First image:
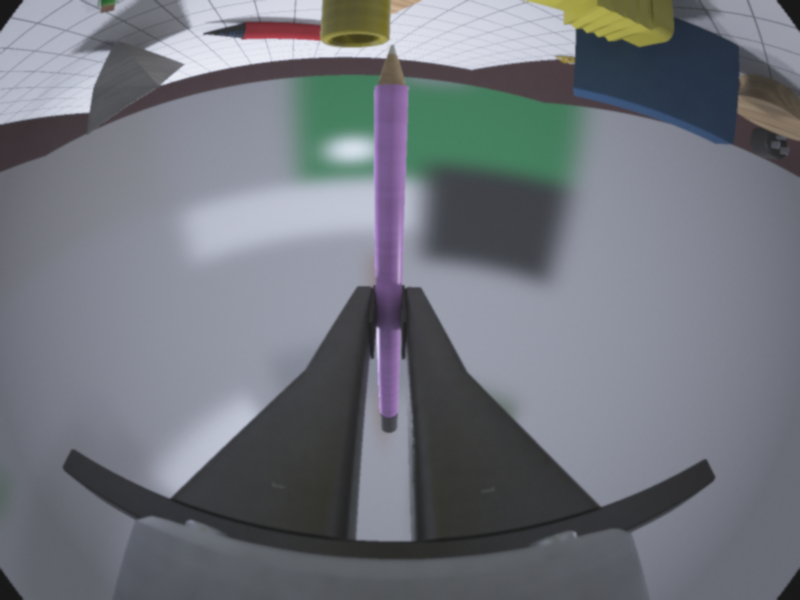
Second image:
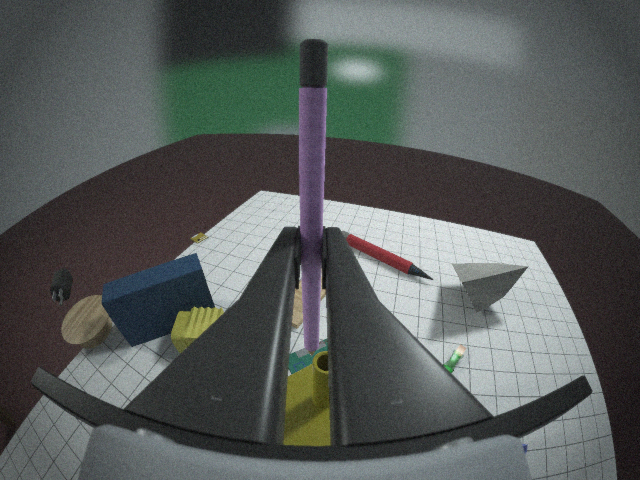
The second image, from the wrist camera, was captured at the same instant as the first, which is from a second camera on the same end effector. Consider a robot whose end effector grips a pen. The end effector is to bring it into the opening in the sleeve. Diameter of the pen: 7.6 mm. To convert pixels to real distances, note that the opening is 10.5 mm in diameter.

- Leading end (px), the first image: (392, 44)
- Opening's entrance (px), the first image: (355, 40)
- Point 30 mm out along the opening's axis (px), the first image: (355, 166)
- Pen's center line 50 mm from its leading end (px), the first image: (389, 240)
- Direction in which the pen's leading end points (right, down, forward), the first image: [0.02, -0.83, -0.56]
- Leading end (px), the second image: (311, 355)
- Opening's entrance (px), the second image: (326, 362)
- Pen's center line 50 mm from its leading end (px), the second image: (311, 291)
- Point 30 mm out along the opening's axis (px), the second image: (329, 329)
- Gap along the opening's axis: 0.1 mm
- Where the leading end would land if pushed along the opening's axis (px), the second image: (311, 355)
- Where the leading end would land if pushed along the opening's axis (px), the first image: (392, 44)

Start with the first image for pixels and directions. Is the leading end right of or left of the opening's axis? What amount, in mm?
Right, 8.2 mm

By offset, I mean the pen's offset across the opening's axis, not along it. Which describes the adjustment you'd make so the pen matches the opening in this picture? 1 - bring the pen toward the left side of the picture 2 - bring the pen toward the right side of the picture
1

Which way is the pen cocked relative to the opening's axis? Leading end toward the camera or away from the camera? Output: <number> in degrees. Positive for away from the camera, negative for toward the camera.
0.0

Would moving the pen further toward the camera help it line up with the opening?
Yes
